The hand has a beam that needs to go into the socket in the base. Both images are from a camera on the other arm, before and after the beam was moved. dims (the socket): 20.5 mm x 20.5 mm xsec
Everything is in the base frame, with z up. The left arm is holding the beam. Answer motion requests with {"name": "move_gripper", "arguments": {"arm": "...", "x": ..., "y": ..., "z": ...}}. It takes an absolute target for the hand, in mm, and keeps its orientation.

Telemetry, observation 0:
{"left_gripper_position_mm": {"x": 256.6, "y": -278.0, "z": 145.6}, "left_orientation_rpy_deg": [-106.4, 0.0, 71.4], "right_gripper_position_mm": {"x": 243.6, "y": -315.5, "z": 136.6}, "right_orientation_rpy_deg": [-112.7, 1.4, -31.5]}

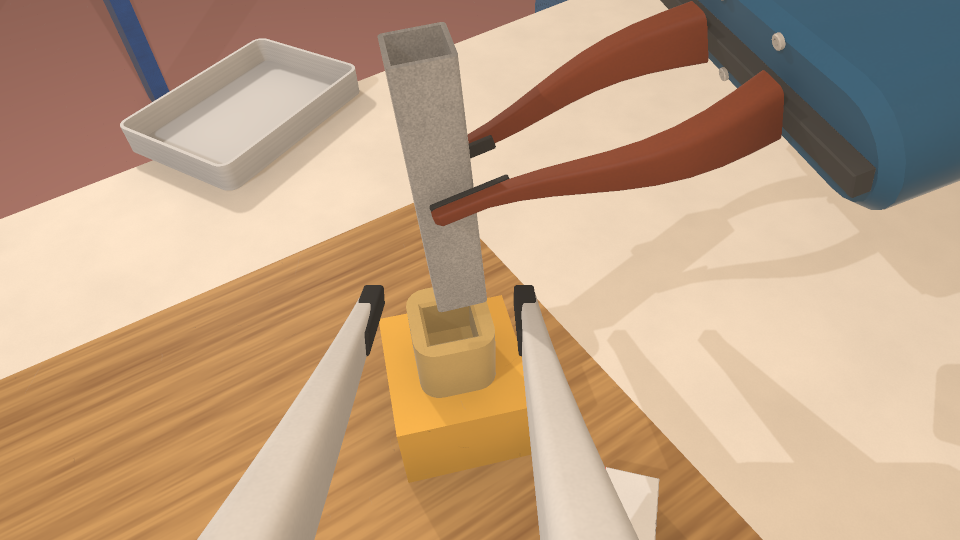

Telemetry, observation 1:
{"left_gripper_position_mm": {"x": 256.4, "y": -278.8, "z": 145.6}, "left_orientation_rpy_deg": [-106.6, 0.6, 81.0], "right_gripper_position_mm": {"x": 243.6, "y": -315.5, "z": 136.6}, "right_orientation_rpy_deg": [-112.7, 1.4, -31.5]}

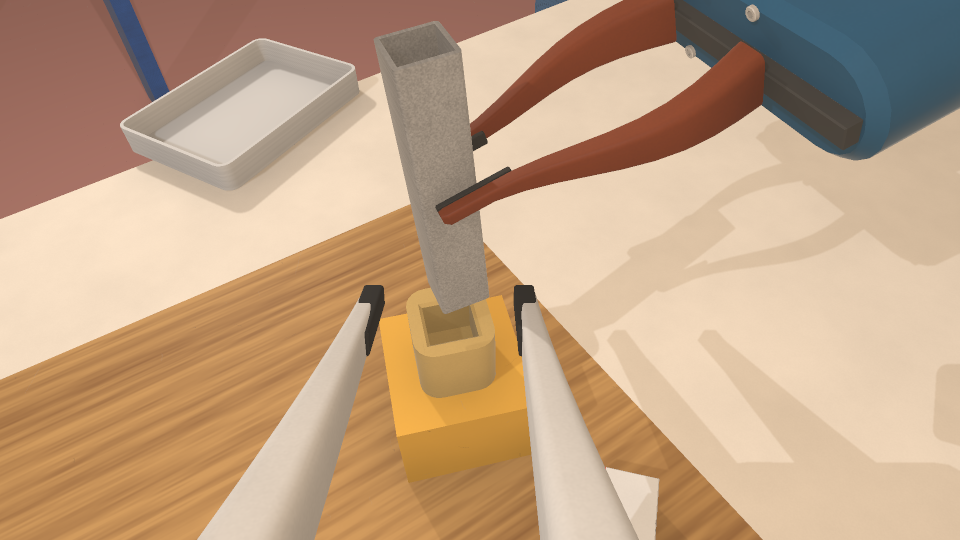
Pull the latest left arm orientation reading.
[-106.6, 0.6, 81.0]
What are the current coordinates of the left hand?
{"x": 256.4, "y": -278.8, "z": 145.6}
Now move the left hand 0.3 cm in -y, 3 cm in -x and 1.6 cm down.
{"name": "move_gripper", "arguments": {"arm": "left", "x": 226.4, "y": -281.8, "z": 129.6}}
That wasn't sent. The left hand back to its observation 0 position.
{"name": "move_gripper", "arguments": {"arm": "left", "x": 256.6, "y": -278.0, "z": 145.6}}
